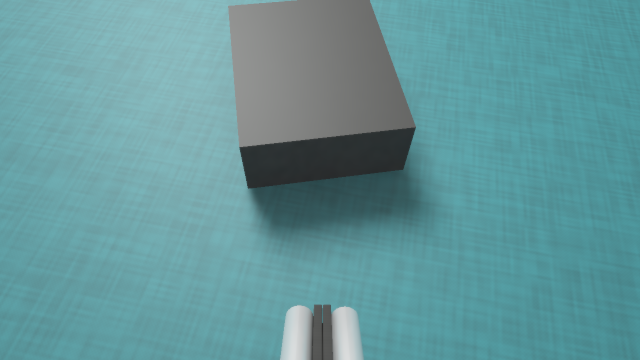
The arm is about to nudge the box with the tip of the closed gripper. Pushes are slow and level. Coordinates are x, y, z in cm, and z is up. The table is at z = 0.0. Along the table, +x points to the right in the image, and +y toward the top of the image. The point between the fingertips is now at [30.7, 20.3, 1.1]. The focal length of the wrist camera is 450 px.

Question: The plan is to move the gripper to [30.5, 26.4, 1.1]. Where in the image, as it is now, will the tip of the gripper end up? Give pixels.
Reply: [314, 139]

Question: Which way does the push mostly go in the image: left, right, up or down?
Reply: up

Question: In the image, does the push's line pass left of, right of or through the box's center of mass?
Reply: Through it

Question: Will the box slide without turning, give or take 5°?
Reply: Yes

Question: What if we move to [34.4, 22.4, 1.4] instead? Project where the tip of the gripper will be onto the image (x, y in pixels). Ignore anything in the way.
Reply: [455, 244]

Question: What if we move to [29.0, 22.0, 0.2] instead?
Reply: [263, 273]

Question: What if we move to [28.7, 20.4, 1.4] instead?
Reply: [243, 313]

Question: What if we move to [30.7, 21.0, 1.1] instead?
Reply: [321, 297]

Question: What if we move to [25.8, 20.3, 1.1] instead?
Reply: [130, 322]
